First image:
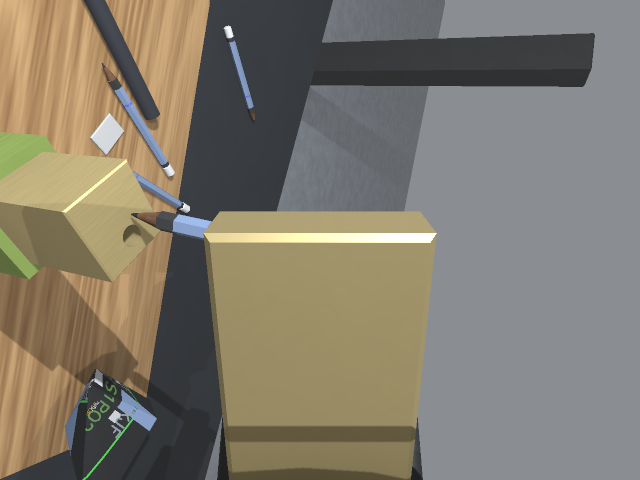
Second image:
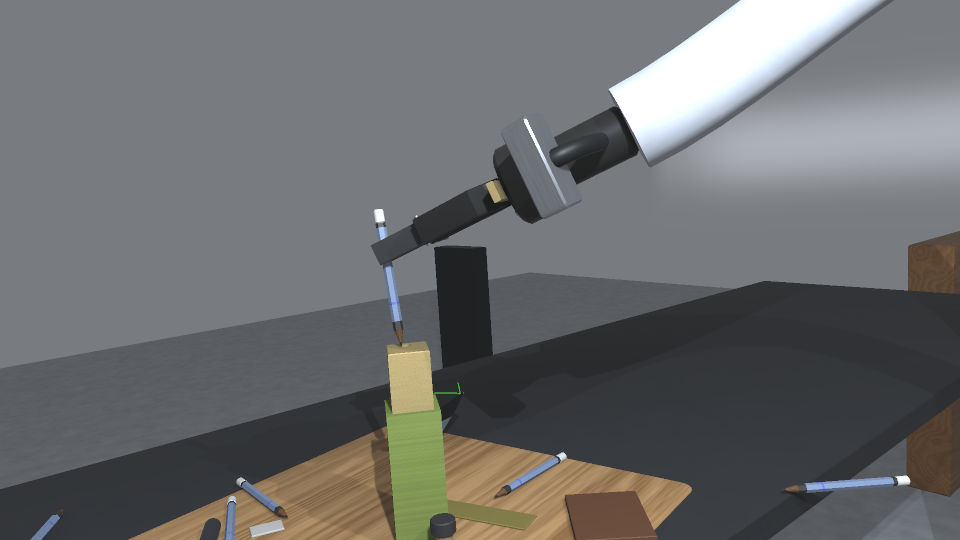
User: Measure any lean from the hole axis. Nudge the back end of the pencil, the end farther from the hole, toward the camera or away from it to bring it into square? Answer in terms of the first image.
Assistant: Toward the camera
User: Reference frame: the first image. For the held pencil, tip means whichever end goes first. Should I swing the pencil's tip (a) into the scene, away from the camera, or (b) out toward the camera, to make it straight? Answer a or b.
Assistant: a
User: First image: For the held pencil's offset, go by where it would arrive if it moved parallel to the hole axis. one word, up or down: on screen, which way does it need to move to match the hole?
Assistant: down
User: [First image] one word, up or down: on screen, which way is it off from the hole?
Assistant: up
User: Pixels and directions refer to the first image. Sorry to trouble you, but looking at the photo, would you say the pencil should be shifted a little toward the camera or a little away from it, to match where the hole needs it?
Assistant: away
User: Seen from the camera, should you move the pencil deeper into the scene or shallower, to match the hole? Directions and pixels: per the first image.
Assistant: Deeper
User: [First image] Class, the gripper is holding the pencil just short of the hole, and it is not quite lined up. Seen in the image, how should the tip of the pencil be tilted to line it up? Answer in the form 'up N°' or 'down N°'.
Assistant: down 3°
